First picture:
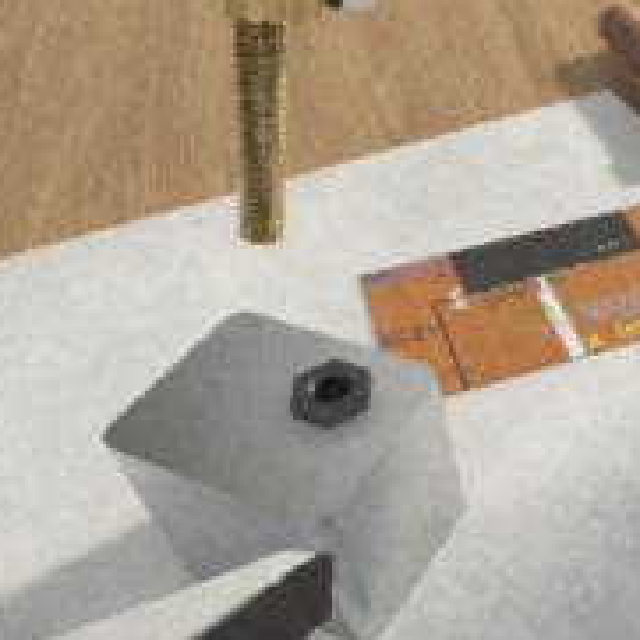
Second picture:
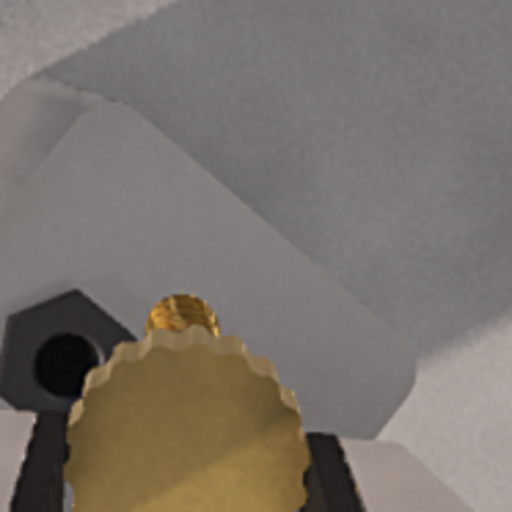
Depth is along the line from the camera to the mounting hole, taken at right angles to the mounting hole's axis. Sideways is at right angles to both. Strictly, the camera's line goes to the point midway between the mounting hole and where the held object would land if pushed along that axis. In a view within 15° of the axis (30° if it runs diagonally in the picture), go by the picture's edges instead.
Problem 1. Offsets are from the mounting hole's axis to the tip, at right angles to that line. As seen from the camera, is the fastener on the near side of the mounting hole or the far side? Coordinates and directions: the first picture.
near
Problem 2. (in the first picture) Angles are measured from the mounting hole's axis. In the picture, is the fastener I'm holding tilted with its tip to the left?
Yes
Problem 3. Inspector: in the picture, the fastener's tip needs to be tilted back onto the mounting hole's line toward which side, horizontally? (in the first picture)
Right
